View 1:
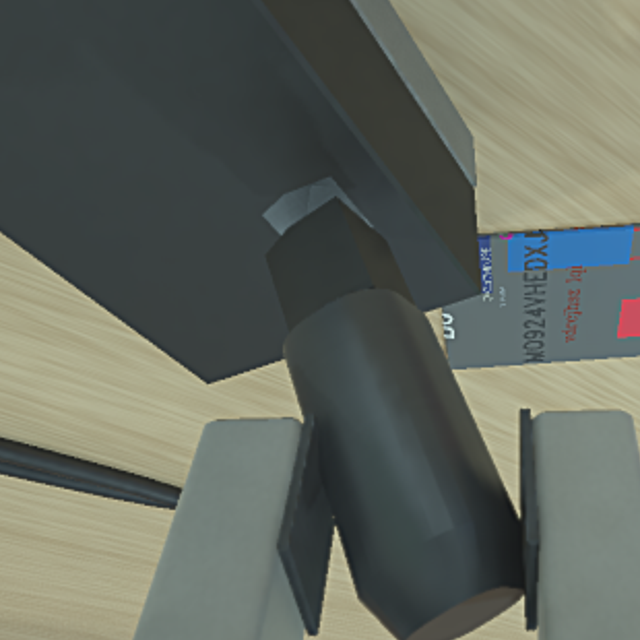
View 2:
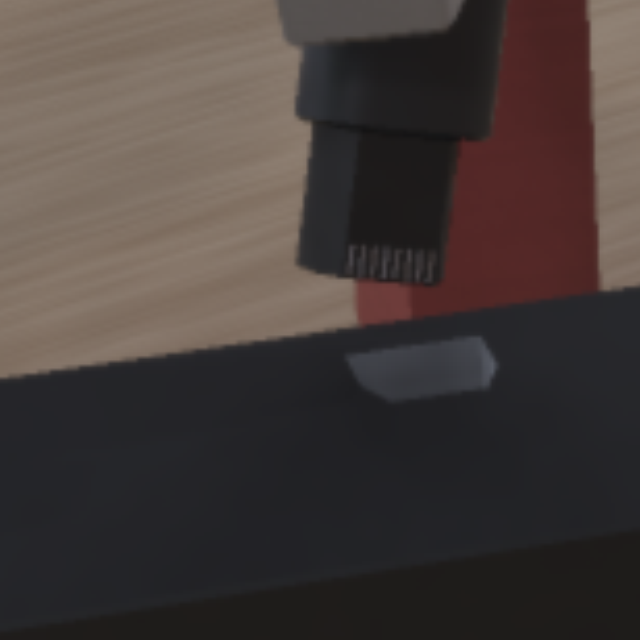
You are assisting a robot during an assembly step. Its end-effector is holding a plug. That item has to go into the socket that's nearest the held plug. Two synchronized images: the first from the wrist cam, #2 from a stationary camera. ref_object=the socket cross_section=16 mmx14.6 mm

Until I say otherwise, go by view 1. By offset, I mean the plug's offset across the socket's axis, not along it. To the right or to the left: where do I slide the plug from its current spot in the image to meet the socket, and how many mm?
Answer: To the left, 1 mm
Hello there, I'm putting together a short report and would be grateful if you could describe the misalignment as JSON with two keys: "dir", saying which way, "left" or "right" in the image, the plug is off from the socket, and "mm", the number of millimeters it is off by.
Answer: {"dir": "right", "mm": 1}
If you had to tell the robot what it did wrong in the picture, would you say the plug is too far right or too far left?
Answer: I'd say it's too far right.
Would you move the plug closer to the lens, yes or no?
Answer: No
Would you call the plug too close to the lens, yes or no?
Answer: Yes
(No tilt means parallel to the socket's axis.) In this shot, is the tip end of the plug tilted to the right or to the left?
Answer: It's tilted to the left.
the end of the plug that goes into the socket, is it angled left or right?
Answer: left
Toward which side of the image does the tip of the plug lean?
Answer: Left
